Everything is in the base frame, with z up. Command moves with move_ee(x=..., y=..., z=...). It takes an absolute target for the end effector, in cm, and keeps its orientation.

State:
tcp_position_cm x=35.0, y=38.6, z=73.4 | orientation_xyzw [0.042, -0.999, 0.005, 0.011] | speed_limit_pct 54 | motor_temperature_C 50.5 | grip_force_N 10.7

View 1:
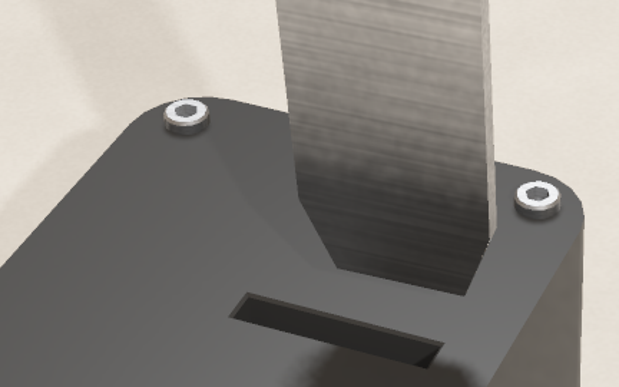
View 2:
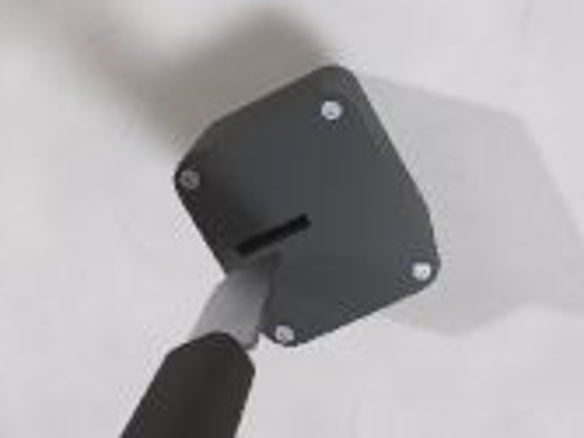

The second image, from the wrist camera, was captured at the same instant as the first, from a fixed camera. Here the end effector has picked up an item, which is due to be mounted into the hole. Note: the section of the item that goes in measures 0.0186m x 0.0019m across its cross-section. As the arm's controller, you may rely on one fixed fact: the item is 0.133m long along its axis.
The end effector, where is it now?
x=35.0, y=38.6, z=73.4
